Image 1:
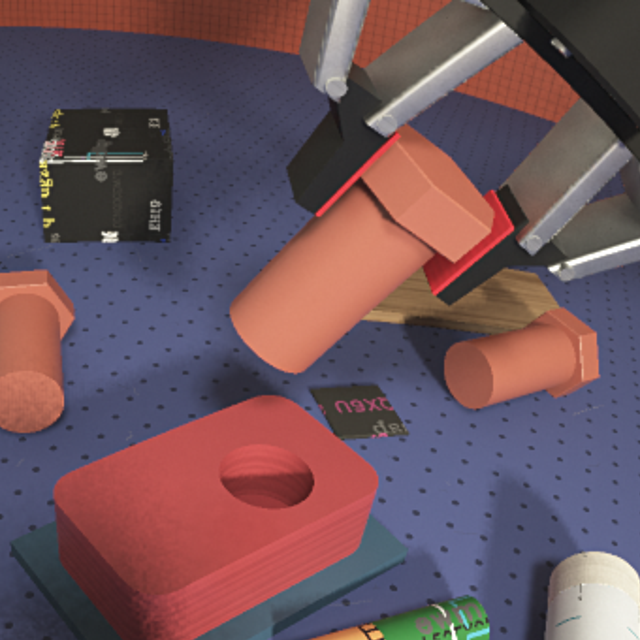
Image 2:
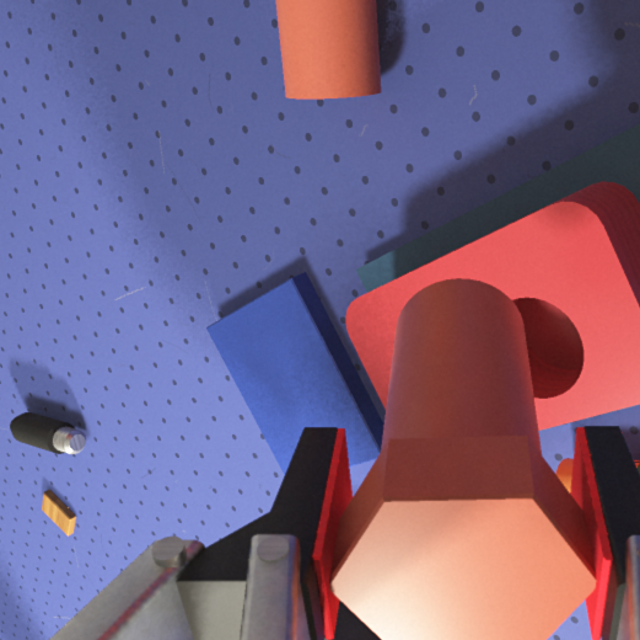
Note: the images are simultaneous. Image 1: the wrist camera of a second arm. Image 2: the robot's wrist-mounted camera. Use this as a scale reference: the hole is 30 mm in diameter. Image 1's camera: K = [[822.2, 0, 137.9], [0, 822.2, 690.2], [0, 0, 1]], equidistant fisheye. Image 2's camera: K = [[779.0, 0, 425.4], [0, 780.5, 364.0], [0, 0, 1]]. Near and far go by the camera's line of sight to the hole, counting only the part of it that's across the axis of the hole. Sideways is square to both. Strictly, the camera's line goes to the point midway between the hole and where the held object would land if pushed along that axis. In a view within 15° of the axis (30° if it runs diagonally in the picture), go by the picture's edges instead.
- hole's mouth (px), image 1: [266, 475]
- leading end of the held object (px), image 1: [270, 333]
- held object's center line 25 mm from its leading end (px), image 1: [325, 280]
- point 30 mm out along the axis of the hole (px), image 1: [279, 399]
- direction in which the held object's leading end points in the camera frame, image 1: [-0.52, 0.35, 0.78]
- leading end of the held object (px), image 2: [459, 335]
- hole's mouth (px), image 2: [533, 349]
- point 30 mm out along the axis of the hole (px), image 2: [482, 390]
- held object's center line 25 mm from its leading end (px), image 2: [460, 401]
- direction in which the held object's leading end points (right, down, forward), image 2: [0.03, -0.56, 0.83]
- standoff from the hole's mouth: 41 mm
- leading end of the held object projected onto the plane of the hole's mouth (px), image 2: [534, 285]
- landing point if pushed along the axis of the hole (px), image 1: [255, 437]

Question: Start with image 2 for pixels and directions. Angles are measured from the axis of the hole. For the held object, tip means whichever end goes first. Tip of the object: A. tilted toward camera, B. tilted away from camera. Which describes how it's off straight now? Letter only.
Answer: B

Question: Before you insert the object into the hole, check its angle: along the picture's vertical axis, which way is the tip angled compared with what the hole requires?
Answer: Up

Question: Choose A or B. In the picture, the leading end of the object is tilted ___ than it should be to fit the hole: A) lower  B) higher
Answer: B

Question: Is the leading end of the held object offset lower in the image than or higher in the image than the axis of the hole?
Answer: higher

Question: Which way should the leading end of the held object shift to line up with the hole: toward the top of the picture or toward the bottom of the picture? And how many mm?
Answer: down, 14 mm

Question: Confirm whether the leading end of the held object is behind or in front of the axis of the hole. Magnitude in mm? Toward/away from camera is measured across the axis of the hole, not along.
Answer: in front, 12 mm

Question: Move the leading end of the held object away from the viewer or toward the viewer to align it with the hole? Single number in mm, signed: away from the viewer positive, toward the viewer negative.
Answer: 12
